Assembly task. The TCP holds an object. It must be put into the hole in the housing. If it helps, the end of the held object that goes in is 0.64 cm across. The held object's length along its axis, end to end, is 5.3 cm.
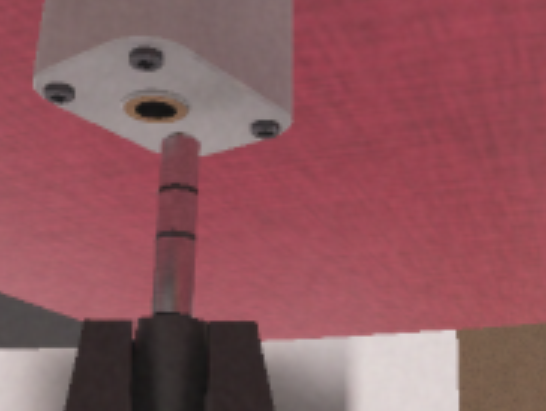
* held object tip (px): (181, 138)
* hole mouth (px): (155, 110)
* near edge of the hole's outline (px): (156, 100)
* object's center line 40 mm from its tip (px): (169, 388)
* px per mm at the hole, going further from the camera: 2.6
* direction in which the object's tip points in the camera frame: [0.02, -0.95, 0.32]
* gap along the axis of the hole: 5 mm
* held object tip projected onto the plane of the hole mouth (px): (182, 111)
